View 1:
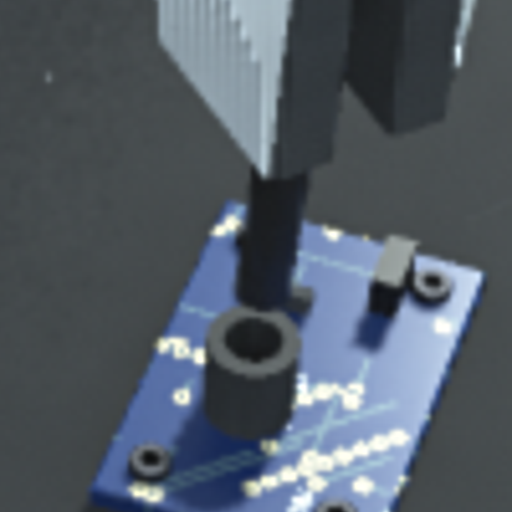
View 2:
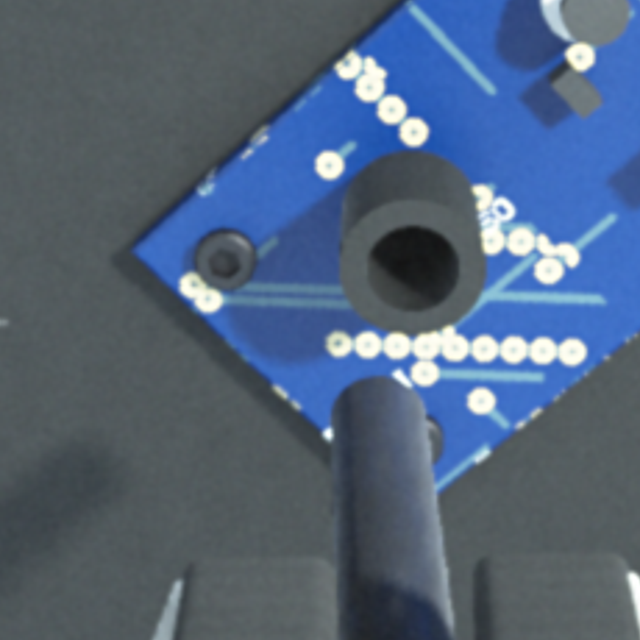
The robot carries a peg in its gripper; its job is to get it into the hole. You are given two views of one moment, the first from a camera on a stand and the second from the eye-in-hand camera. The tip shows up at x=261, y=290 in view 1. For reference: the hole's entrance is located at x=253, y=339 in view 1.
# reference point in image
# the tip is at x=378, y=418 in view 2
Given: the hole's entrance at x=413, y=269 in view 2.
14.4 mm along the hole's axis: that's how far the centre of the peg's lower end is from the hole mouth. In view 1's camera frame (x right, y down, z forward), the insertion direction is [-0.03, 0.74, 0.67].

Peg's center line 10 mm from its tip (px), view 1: x=272, y=229
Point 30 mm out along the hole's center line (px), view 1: x=269, y=157
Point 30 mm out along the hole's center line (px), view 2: x=422, y=468
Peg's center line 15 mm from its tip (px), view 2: x=388, y=541
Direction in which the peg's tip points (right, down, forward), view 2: [-0.01, -0.36, 0.93]
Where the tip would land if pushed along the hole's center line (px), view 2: x=378, y=328
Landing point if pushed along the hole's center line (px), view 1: x=254, y=375
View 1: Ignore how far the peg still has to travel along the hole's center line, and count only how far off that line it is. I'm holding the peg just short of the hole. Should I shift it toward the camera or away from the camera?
I should shift it away from the camera.
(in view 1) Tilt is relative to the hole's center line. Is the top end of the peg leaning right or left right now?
Right
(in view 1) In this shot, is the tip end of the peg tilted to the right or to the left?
It's tilted to the left.
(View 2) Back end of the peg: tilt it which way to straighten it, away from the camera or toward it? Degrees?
Toward the camera, 2°
